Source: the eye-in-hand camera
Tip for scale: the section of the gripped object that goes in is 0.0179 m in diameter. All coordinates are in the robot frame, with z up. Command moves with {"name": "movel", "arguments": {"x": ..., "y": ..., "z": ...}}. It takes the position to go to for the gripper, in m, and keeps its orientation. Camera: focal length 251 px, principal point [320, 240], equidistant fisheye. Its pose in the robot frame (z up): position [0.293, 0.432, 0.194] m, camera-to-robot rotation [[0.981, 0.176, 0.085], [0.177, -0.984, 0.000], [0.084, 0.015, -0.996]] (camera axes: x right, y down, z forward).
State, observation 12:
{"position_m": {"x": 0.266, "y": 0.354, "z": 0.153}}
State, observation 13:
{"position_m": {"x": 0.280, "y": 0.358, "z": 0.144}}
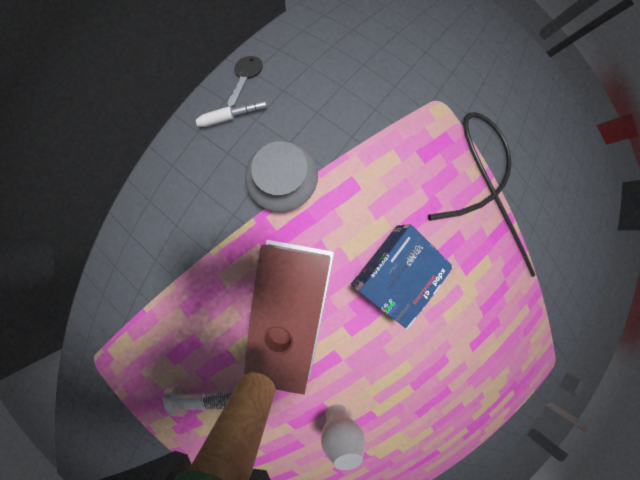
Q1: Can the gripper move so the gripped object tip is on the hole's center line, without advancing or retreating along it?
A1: {"name": "movel", "arguments": {"x": 0.280, "y": 0.358, "z": 0.144}}
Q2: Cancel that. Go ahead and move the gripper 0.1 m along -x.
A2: {"name": "movel", "arguments": {"x": 0.180, "y": 0.358, "z": 0.144}}
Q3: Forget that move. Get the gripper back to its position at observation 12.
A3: {"name": "movel", "arguments": {"x": 0.266, "y": 0.354, "z": 0.153}}
